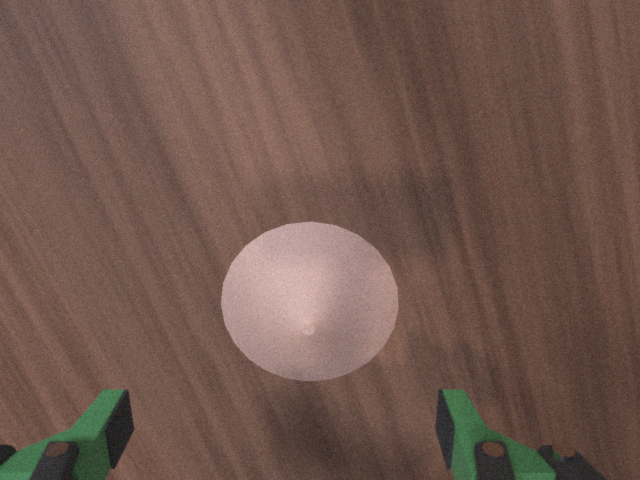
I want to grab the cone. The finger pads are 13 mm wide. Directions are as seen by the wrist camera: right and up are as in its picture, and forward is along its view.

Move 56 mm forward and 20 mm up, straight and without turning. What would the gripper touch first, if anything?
Nothing

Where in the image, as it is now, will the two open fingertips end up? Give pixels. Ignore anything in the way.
(186, 306) and (403, 305)

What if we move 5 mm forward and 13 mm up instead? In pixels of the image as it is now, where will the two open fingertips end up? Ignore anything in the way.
(138, 357) and (432, 357)

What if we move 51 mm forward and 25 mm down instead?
(182, 432) and (405, 433)
